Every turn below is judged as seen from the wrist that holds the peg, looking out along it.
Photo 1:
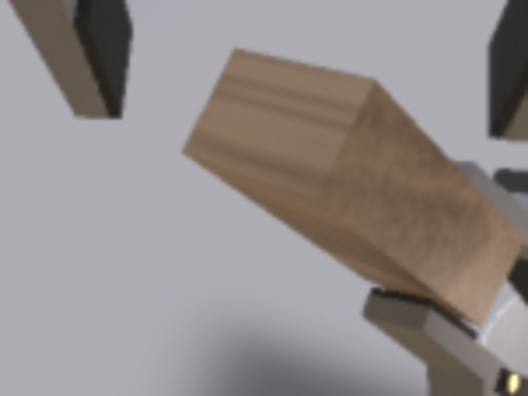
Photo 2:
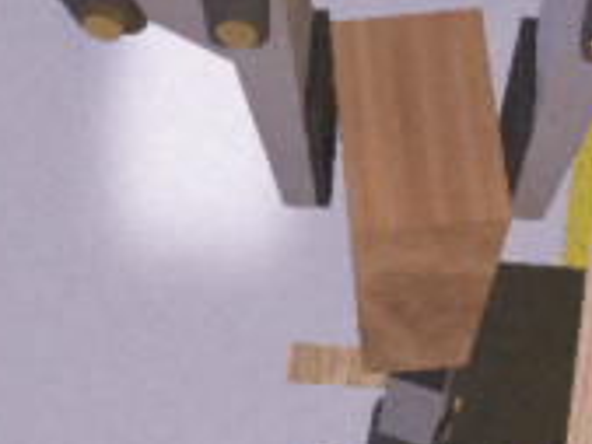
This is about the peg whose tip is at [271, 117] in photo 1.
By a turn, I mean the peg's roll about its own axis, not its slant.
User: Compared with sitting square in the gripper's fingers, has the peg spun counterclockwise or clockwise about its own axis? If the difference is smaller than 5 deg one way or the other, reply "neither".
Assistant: Counterclockwise
